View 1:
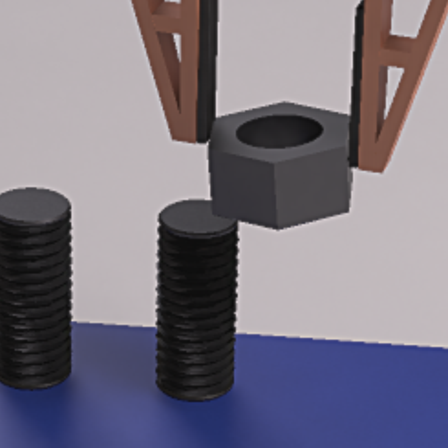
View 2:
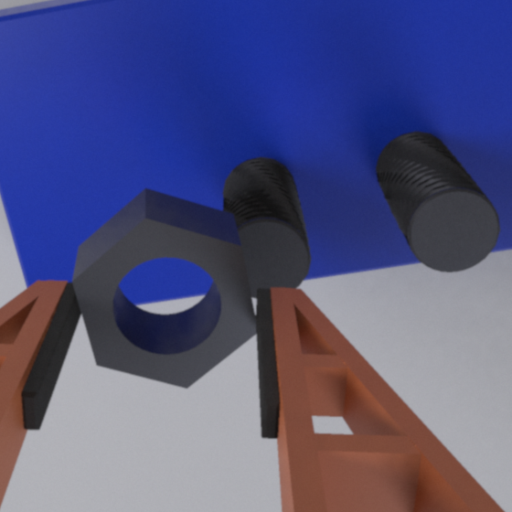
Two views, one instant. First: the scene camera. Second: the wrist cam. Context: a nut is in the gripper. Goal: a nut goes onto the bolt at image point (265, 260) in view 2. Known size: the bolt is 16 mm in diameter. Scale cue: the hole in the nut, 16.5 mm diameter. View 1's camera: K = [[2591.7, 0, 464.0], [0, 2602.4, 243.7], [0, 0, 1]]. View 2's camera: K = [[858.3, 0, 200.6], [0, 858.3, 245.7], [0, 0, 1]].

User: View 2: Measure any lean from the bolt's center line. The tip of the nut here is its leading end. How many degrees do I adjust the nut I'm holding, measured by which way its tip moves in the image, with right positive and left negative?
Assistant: 5°
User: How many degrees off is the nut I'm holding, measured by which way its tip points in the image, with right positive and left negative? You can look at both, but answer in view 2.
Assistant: -5°
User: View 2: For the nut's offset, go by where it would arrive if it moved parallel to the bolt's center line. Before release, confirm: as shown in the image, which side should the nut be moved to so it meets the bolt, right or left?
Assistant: Right
